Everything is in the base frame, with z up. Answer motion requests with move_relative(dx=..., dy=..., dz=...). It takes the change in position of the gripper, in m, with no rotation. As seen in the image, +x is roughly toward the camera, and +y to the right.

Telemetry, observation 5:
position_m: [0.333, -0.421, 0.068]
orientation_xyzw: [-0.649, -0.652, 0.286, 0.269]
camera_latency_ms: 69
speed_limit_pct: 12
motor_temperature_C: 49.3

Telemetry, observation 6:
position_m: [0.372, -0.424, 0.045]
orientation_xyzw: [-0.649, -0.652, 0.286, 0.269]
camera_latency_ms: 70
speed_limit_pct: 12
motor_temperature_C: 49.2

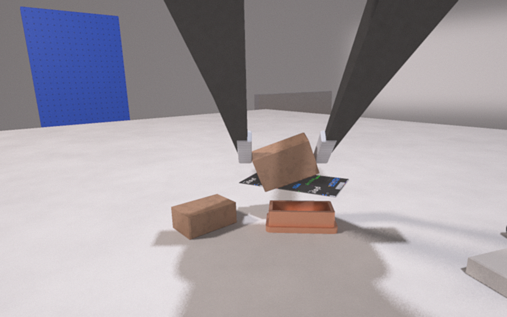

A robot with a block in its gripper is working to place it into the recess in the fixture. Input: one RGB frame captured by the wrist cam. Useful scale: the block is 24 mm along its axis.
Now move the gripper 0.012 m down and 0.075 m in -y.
move_relative(dx=0.000, dy=-0.075, dz=-0.012)

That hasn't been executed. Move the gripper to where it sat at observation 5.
move_relative(dx=-0.039, dy=0.003, dz=0.023)

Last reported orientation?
[-0.649, -0.652, 0.286, 0.269]
